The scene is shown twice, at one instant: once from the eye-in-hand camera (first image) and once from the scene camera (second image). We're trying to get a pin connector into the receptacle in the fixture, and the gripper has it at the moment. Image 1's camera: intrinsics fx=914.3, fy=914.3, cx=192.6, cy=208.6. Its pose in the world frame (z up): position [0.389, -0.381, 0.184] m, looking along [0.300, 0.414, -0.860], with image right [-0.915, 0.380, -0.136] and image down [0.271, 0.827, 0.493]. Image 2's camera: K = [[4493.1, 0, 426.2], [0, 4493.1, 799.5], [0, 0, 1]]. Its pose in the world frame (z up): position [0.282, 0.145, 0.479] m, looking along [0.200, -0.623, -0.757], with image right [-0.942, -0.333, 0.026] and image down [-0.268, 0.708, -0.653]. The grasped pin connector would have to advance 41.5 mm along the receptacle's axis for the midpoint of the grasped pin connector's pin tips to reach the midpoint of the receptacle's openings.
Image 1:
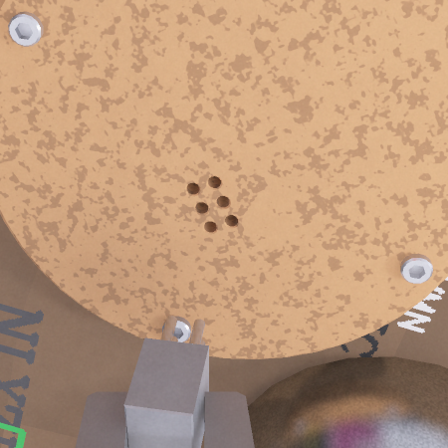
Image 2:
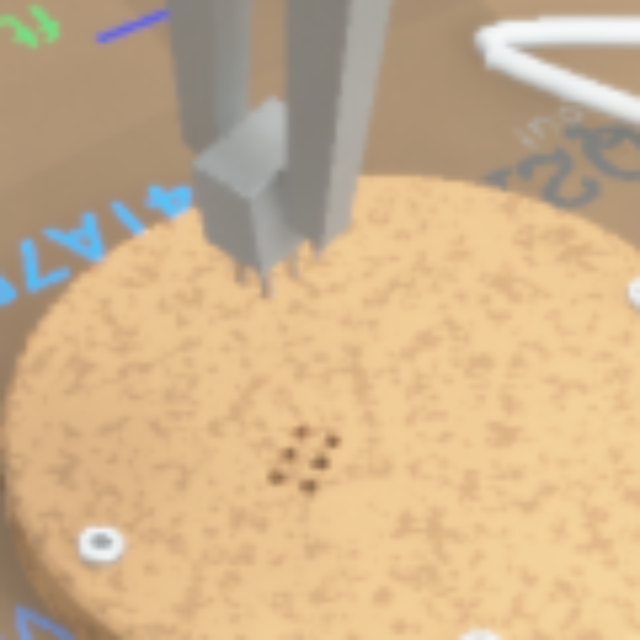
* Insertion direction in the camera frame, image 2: [-0.03, 0.65, 0.76]
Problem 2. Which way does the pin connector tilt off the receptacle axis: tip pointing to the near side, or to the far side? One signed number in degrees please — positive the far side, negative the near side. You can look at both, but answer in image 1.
-8
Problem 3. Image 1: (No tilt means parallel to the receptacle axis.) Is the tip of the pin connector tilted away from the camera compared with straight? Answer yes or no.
no
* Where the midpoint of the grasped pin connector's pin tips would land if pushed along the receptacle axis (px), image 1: [212, 226]
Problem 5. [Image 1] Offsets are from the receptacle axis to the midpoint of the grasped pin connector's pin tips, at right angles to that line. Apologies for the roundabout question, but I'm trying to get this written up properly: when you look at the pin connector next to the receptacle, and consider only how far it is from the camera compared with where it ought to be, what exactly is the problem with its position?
It's too far from the camera
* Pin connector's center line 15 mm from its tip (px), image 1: [170, 403]
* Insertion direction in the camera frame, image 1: [0.14, -0.49, 0.86]
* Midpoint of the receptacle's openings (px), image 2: [303, 457]
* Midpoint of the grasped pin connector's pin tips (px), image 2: [280, 266]
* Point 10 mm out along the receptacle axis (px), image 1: [206, 228]
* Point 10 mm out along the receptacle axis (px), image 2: [304, 408]
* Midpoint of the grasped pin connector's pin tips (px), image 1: [186, 341]
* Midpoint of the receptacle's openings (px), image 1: [212, 205]
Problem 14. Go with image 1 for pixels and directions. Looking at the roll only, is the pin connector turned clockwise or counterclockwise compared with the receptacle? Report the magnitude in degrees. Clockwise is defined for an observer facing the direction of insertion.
23° clockwise
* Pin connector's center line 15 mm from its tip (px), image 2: [268, 190]
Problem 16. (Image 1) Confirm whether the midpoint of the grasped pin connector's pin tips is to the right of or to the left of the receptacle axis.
Right
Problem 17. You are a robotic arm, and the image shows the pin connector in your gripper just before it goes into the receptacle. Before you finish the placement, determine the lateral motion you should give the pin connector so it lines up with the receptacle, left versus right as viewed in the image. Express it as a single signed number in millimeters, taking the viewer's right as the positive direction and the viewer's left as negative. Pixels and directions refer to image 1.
-1.2 mm
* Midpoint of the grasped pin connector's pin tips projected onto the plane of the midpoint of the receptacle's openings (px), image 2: [280, 476]
